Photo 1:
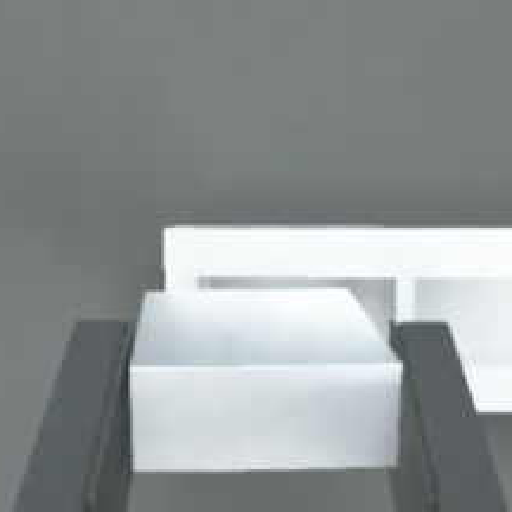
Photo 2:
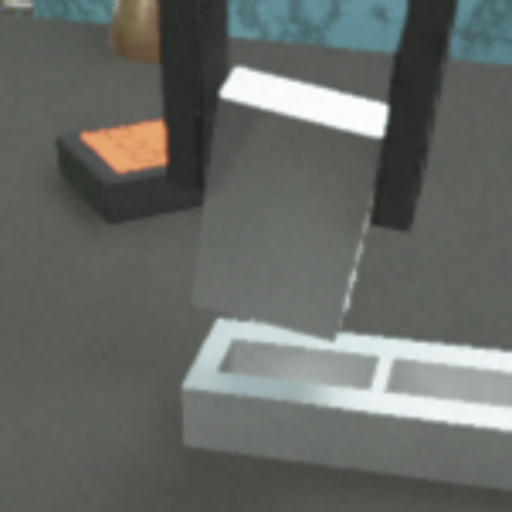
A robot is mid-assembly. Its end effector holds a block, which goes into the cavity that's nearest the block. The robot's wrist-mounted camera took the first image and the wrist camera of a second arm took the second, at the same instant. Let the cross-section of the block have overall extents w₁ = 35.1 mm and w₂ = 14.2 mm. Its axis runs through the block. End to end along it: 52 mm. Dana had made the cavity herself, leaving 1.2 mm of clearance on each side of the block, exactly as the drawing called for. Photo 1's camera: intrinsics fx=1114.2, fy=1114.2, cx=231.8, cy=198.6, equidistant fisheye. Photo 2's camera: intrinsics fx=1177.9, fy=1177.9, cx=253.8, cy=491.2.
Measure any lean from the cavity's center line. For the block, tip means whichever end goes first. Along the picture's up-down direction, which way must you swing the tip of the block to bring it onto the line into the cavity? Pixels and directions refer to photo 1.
Downward
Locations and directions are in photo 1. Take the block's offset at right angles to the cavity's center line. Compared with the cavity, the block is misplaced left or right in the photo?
Left
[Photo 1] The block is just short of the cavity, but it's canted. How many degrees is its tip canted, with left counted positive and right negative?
+10°
